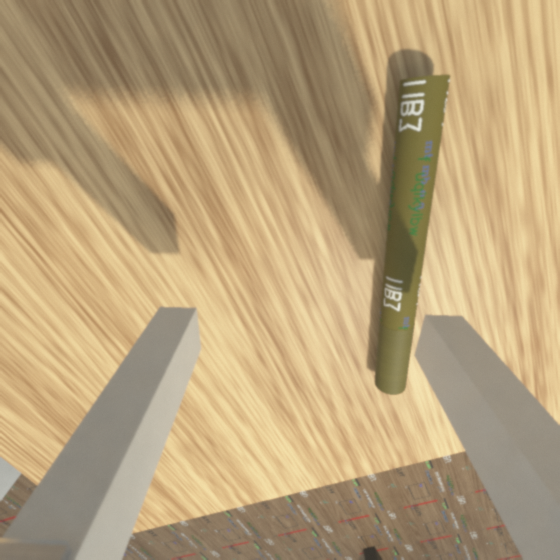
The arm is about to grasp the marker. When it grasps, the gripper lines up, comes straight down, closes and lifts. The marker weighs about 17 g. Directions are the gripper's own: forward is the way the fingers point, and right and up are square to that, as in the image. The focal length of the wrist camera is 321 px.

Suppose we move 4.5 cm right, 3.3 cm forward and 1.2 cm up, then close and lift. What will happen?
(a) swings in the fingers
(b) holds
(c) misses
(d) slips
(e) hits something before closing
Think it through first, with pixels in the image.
Open fingertips: (315, 264) and (498, 269)
Their height above the table: 0.8 cm
Way in: clear.
The fingers overlap it by 0.8 cm from their tips.
Width at the pads: 1.6 cm
Once gripped, the pads press on it about 5° from head-on.
Weight: about 17 g
Center of mass: (403, 265), 0.1 cm horizontally from the middle of where it's gripped
The pads can hold that.
Answer: b
